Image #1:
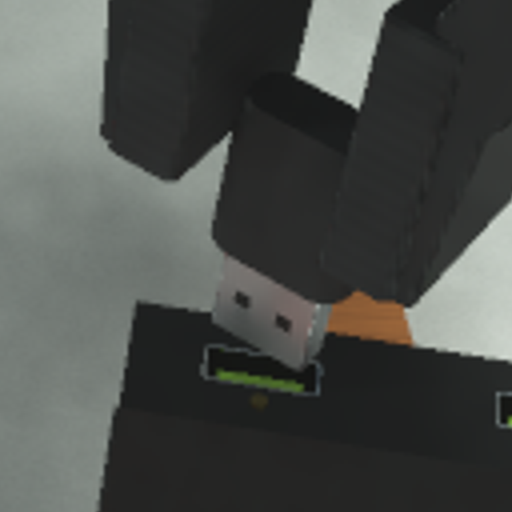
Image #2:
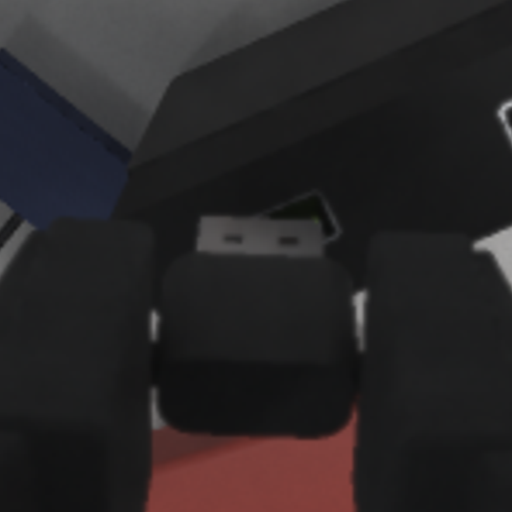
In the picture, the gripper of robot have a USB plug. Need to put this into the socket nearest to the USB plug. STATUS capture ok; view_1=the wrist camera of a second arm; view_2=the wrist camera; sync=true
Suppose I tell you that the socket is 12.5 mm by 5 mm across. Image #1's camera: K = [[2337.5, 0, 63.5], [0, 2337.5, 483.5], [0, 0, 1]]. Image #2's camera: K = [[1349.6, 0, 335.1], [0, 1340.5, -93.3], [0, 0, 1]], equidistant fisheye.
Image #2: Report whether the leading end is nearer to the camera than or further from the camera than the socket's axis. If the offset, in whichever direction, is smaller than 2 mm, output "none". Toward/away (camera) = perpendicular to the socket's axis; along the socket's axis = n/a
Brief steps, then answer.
Image #2: leading end at (260, 238), socket at (272, 236)
Image #1: leading end at (264, 336), socket at (262, 370)
Let g be the gap along the axis, d the offset away from image #2's camera, and s the offset to the right in image #2
s ≈ -1.2 mm
In image #2 it looks 0.3 mm out along the axis: 0.35 g + 0.94 d + 0.01 s = 0.3
In image #1 it looks 3.7 mm out along the axis: 0.74 g - 0.59 d - 0.32 s = 3.7
Solving: g = 3.7 mm, d = -1.0 mm
Answer: none

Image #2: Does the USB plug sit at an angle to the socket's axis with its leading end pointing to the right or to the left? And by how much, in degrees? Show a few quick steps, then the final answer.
Leading end at (260, 238)
30 mm back along its center line: (255, 385)
If it were straight, that would be at (240, 369)
The difference has a component of 17.3 px to the right
At about 12.71 px/mm, that's 17.3 / 12.71 = 1.4 mm
Its back end leans asin(1.4 / 30) = 3° that way, so its leading end points to the left
Answer: left, 3 deg

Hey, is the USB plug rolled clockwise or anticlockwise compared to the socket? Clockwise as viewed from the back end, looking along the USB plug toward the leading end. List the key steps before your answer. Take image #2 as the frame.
Across its leading end, its midline runs from (200, 235) to (321, 240)
Matched to the socket, that would run from (206, 261) to (315, 214)
So it's rolled about 28° clockwise
Answer: clockwise

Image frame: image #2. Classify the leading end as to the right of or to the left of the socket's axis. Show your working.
Leading end at (260, 238), socket at (272, 236)
Gap along the axis ≈ 3.7 mm
Pushed straight in, it lands at (262, 225)
Its miss has a component of 11.4 px to the left
Scale that way ≈ 9.79 px/mm
Offset = 11.4 / 9.79 = 1.2 mm
Answer: left
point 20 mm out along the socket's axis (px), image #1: (292, 233)
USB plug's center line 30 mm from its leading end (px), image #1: (315, 132)
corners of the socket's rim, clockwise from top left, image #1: (208, 346), (318, 364), (316, 394), (204, 376)
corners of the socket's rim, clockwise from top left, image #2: (207, 239), (317, 192), (338, 233), (228, 279)
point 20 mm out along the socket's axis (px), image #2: (262, 314)
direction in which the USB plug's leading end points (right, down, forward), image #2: [-0.04, -0.16, 0.99]
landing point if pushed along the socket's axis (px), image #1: (259, 361)
